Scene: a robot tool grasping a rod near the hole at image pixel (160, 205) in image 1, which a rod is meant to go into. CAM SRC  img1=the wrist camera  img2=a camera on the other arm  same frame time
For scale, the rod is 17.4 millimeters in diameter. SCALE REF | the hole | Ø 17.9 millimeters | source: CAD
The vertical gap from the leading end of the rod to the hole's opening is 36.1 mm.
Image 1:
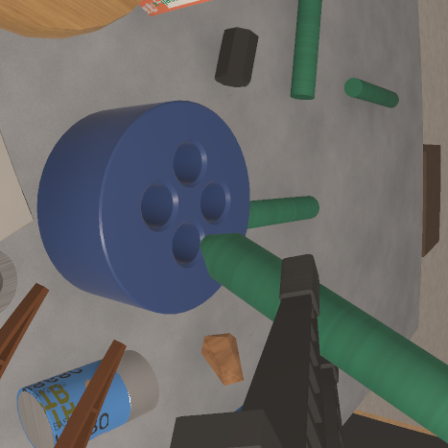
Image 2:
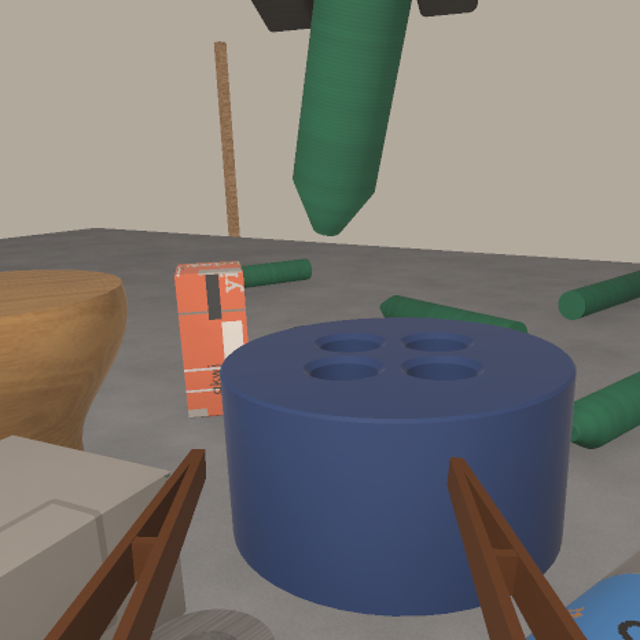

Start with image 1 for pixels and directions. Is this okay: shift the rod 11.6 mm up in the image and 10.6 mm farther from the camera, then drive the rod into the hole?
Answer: No. Tilt the rod's back end 20.3° up in the image, pivoting on its leading end. Then make that move, and guide it straight in.
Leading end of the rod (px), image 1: (206, 242)
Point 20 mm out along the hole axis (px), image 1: (196, 208)
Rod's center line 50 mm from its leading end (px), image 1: (321, 319)
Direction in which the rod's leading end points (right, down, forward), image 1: [-0.74, -0.49, 0.46]
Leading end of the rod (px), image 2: (326, 230)
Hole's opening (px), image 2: (343, 367)
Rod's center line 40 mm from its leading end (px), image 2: (358, 27)
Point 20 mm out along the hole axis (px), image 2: (341, 289)
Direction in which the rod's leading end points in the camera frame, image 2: [-0.14, 0.80, 0.58]
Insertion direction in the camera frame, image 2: [0.04, 0.95, 0.31]
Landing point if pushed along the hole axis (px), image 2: (331, 387)
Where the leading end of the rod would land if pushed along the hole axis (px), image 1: (137, 233)

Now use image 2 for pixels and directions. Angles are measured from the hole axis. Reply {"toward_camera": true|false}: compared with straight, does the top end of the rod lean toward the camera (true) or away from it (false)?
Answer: {"toward_camera": true}
